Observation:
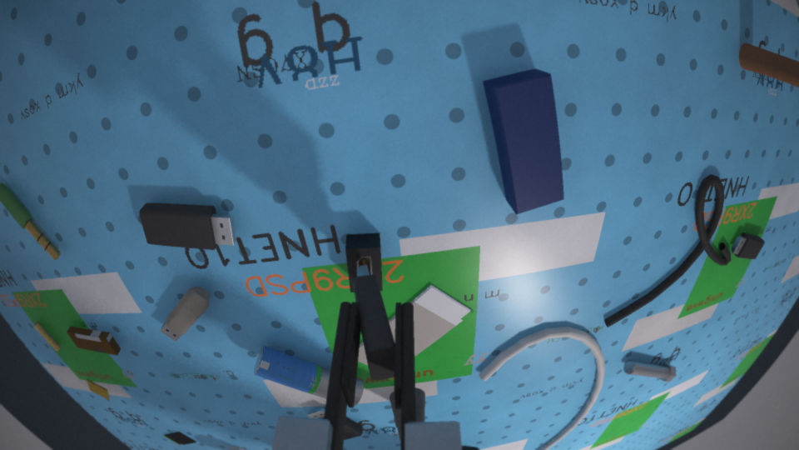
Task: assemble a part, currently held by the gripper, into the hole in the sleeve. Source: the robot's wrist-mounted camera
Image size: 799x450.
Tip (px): [362, 277]
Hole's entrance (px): [364, 271]
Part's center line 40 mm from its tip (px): [380, 352]
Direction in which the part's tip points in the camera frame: [-0.23, -0.54, 0.81]
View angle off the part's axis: 42°
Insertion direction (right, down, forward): [-0.09, -0.53, 0.85]
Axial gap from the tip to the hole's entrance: 3.3 mm
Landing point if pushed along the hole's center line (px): [362, 272]
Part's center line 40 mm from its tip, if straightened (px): [363, 352]
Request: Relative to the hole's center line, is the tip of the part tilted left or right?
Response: Left
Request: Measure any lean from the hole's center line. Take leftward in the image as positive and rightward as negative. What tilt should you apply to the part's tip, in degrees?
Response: -8°
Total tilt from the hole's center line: 8°
